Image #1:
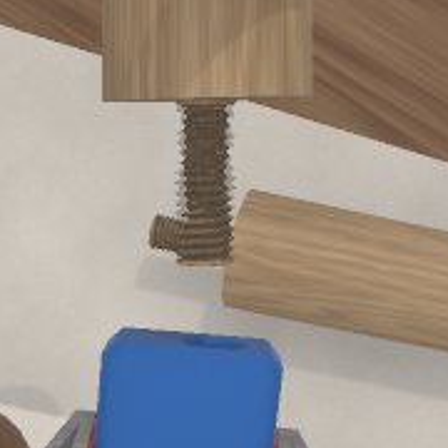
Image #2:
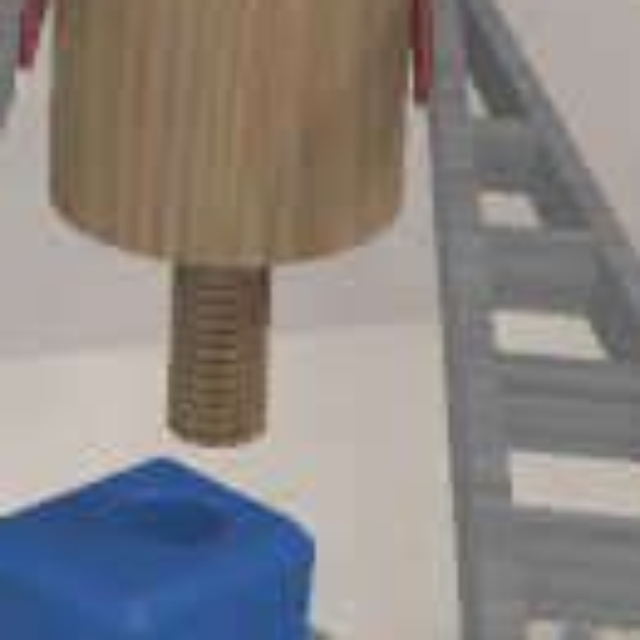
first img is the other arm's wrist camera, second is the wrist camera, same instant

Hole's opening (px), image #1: (214, 343)
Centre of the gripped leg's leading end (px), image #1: (204, 263)
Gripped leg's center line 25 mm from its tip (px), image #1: (206, 61)
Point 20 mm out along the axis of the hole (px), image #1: (230, 193)
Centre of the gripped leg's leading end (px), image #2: (215, 425)
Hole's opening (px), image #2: (175, 516)
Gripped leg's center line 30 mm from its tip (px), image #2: (228, 73)
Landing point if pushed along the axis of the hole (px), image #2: (203, 550)
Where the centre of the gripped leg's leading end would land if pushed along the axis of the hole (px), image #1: (196, 347)

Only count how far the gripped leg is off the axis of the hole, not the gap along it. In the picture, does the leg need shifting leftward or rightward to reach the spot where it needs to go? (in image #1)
It needs shifting rightward.

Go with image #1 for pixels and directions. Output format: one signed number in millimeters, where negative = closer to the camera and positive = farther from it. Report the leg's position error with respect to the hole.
-5

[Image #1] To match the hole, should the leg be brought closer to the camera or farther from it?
Farther

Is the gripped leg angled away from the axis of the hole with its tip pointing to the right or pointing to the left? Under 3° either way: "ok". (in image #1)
Right
